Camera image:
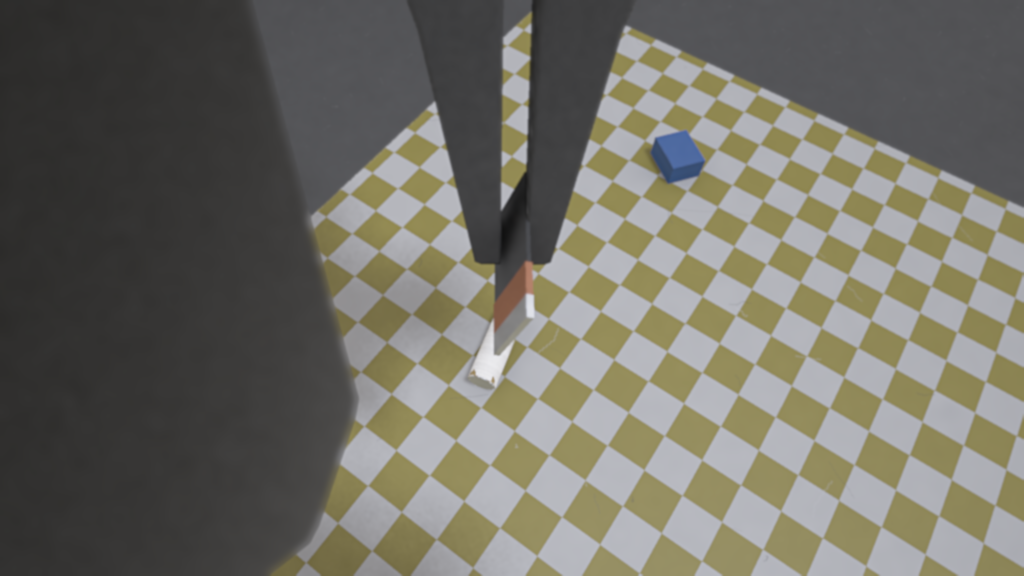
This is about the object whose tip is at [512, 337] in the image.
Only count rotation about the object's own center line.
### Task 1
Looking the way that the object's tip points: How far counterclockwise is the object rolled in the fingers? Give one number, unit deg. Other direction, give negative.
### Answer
18
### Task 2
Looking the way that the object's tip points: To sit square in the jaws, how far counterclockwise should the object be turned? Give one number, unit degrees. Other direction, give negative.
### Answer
-18
